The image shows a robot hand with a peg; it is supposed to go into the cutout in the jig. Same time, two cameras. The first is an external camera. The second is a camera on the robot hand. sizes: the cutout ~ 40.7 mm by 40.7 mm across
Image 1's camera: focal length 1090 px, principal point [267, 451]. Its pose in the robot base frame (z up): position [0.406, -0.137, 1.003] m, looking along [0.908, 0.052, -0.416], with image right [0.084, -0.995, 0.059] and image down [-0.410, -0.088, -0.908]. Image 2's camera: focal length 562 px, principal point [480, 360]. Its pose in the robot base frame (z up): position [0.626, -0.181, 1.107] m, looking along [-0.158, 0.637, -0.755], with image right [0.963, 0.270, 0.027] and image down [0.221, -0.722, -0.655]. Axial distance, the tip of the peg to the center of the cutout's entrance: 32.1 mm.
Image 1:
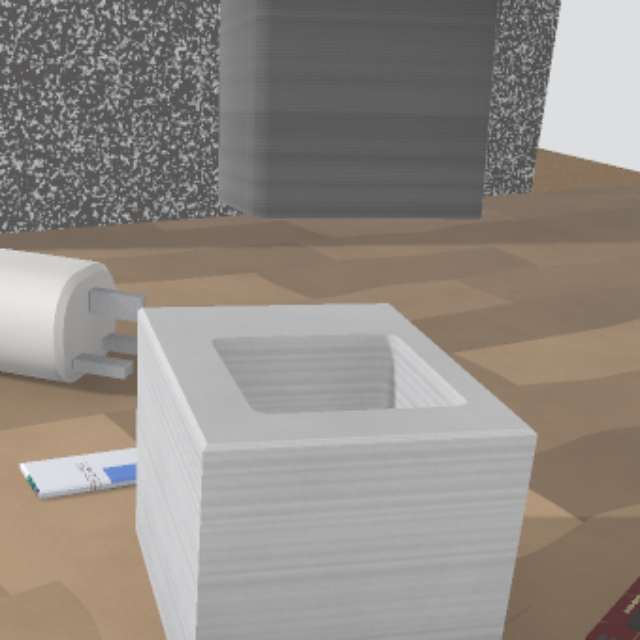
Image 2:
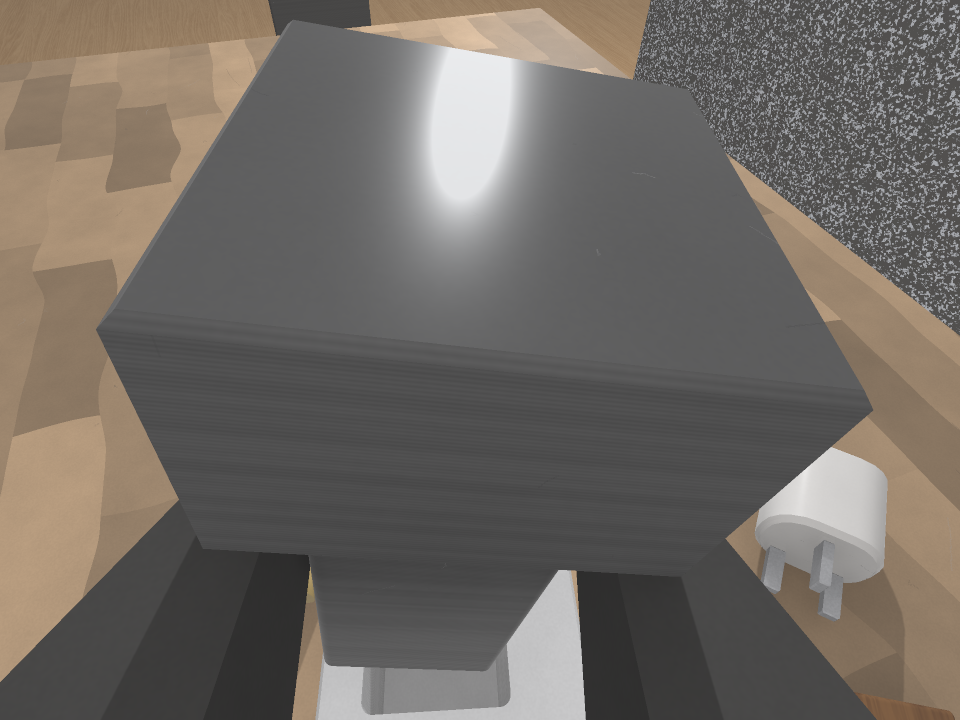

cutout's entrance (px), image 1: [332, 369]
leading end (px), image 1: [341, 208]
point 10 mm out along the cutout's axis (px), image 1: [336, 320]
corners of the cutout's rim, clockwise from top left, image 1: [208, 338], [394, 333], [472, 405], [254, 414]
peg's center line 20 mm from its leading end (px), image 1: [346, 90]
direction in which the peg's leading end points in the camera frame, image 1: [-0.02, 0.96, 0.29]
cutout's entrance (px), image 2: [436, 630]
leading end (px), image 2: [414, 583]
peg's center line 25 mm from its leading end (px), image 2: [423, 542]
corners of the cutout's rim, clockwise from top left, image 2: [370, 564], [499, 558], [511, 706], [360, 715]
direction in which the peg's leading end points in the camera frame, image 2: [-0.16, 0.66, 0.74]
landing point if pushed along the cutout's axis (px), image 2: [421, 622]
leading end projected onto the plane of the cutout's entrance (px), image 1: [326, 378]
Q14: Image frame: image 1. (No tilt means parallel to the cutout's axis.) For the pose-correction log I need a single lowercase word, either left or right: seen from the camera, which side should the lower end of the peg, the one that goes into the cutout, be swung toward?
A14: left
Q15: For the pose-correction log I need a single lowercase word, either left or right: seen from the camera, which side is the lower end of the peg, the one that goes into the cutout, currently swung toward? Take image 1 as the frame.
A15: right
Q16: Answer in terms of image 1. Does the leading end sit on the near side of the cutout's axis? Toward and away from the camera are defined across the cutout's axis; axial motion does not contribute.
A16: yes
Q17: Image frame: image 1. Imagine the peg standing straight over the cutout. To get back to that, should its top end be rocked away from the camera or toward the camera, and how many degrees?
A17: Toward the camera, 7 degrees.
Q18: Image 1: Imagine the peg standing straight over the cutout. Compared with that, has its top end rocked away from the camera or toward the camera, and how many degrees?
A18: Away from the camera, 7 degrees.
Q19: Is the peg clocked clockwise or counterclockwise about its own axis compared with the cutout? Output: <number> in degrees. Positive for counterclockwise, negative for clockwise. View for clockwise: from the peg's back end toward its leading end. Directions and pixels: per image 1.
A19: -3
